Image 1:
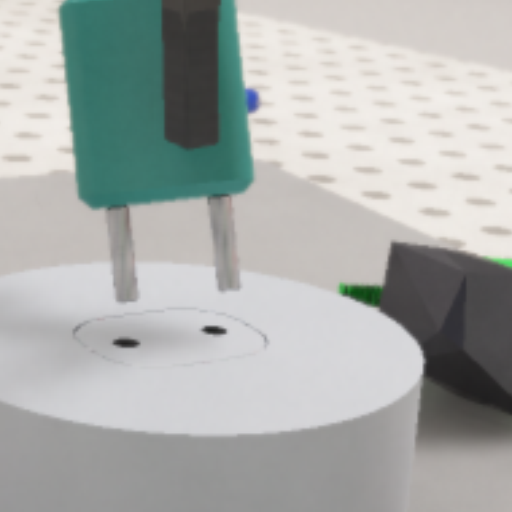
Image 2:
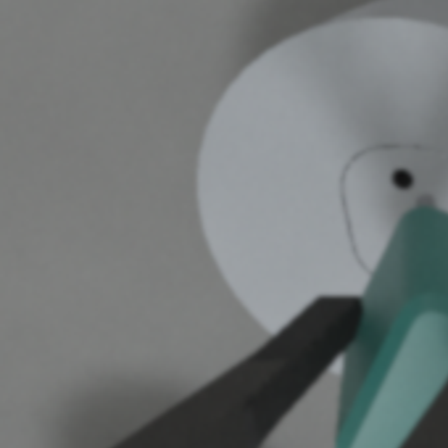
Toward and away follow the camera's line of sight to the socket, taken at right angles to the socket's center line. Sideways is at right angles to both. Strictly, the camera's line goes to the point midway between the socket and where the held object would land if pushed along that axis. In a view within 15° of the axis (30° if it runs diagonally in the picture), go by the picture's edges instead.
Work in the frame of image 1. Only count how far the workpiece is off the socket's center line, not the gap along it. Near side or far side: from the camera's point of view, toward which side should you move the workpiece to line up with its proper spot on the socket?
Near side
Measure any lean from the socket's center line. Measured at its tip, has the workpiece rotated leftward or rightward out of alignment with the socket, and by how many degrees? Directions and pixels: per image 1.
Rightward, 10°
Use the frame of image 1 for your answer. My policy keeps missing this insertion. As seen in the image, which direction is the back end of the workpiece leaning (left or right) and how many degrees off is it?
Left, 10 degrees
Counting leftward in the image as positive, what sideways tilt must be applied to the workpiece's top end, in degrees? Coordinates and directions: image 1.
-10°
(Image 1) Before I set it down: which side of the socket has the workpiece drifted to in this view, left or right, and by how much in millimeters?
Right, 0.9 millimeters
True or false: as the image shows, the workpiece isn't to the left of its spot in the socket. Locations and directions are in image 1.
True
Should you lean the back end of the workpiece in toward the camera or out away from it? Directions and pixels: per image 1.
toward
